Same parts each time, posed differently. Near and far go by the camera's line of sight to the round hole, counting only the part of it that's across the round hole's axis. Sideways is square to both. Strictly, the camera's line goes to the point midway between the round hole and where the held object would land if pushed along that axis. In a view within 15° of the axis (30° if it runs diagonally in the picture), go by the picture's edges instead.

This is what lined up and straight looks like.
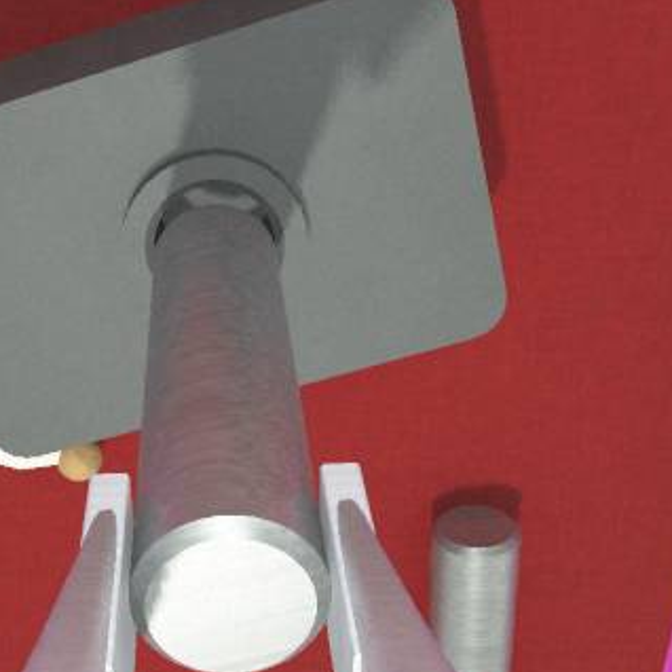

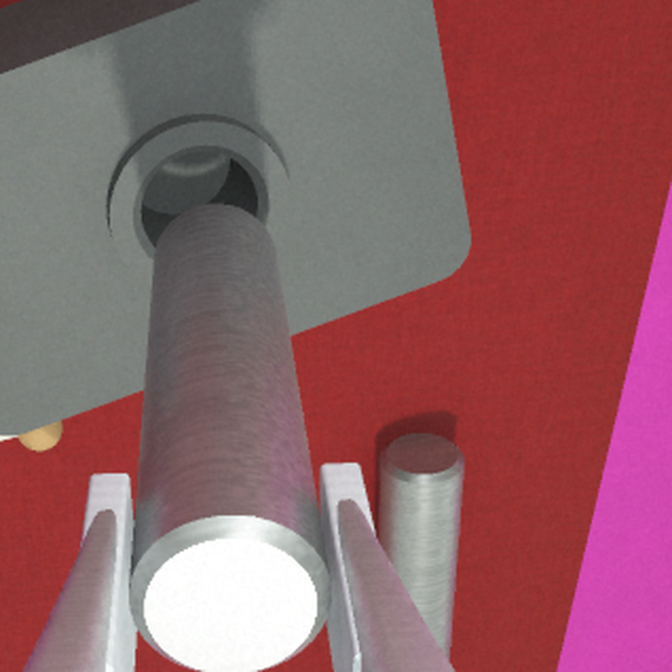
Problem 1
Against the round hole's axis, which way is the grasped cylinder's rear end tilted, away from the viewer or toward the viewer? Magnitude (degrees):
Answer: Toward, 7.9°
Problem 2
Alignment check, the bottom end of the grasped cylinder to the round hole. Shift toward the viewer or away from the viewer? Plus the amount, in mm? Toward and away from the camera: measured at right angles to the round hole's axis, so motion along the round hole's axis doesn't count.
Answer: Toward, 4.5 mm
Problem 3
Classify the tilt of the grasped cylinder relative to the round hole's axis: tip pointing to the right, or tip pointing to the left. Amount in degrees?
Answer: Right, 8.5°
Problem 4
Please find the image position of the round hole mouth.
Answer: (201, 212)
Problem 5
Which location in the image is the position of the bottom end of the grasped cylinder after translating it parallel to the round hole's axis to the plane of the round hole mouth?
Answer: (203, 233)
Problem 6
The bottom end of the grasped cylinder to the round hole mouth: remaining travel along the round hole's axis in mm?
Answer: 12.7 mm

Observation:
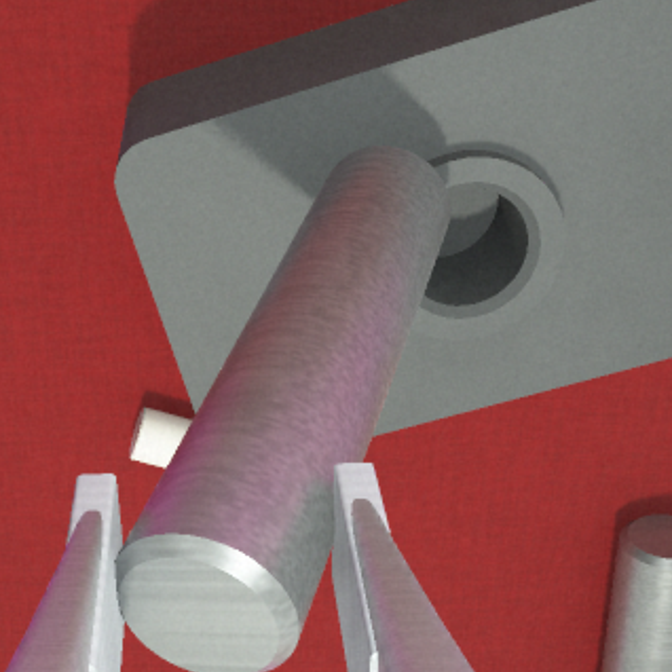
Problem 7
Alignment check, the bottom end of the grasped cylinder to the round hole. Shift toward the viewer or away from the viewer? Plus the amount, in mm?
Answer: Away, 19.2 mm
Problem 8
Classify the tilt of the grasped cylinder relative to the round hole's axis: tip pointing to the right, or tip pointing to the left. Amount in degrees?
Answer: Right, 21.4°
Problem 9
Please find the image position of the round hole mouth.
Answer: (467, 252)
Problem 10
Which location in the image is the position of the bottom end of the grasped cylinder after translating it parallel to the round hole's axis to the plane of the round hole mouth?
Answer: (384, 195)
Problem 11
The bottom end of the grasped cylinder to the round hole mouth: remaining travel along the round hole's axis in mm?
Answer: 4.0 mm

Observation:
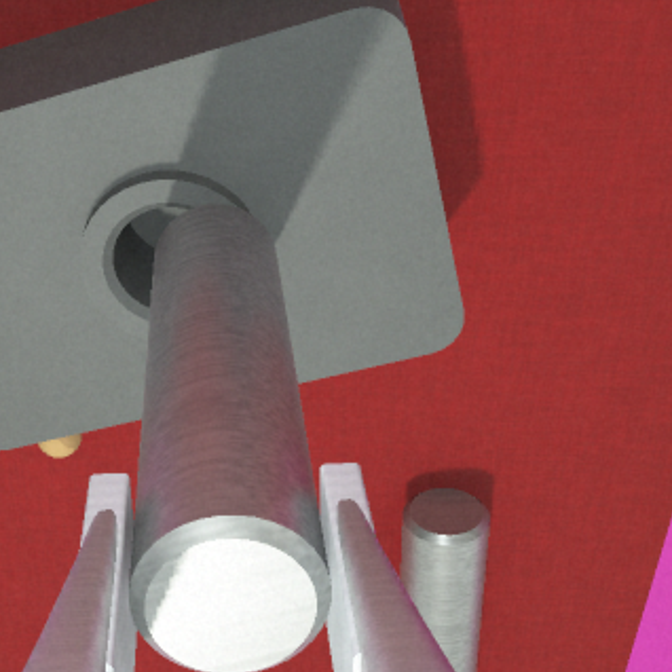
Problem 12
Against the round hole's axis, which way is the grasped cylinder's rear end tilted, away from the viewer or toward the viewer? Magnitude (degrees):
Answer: Toward, 6.5°
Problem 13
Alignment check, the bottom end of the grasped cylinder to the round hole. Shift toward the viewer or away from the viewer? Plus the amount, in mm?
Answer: Away, 6.4 mm
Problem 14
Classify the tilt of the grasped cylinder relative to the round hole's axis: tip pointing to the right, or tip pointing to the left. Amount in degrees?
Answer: Left, 2.4°
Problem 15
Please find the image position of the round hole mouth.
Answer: (171, 266)
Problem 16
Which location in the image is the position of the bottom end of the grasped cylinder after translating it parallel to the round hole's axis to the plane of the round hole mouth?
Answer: (216, 244)
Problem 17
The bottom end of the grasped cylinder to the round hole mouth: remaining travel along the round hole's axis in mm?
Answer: 6.7 mm

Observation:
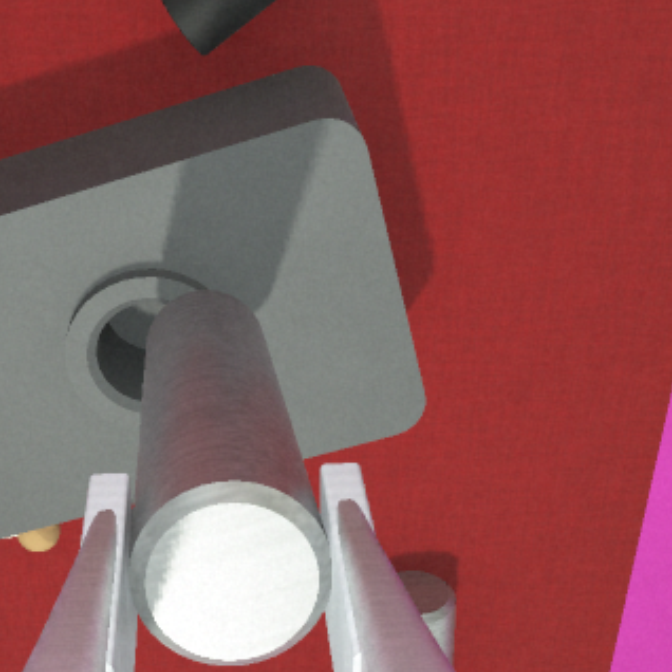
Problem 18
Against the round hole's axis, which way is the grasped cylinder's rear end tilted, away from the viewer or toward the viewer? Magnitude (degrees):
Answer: Toward, 11.7°
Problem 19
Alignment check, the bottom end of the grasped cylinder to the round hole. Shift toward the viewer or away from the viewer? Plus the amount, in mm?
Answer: Away, 10.0 mm
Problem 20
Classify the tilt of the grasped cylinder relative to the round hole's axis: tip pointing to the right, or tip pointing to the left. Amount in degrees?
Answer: Left, 0.7°
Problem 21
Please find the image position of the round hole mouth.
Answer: (151, 357)
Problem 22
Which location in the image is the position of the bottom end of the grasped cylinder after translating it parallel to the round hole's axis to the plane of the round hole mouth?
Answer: (204, 318)
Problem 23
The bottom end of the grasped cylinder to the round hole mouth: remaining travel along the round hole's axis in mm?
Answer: 13.6 mm

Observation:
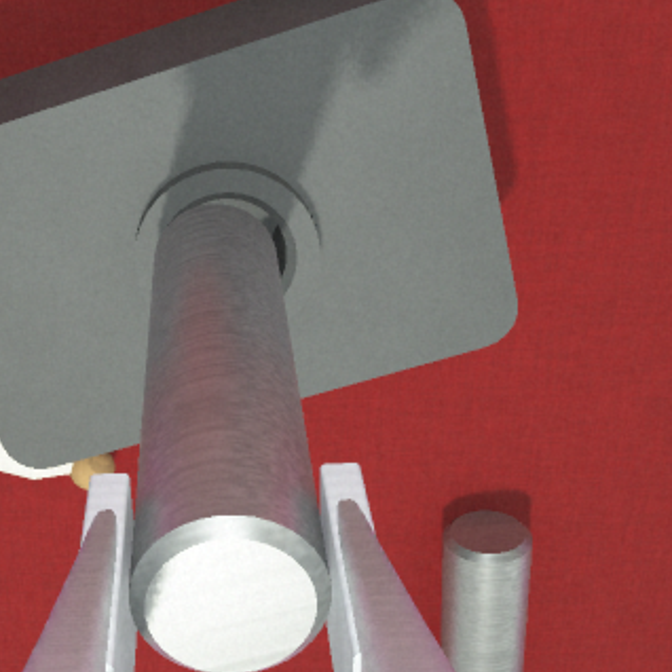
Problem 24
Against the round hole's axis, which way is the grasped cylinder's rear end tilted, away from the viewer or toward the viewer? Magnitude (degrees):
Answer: 0.0°
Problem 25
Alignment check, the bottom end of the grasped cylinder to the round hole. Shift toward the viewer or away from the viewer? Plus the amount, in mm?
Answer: Away, 2.8 mm
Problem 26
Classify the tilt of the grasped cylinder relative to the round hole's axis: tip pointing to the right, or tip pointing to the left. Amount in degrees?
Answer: 0.0°
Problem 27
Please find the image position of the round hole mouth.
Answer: (227, 260)
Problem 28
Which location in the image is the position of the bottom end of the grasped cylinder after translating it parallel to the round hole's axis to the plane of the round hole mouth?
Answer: (214, 247)
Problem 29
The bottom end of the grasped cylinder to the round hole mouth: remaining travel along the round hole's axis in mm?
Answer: 6.3 mm
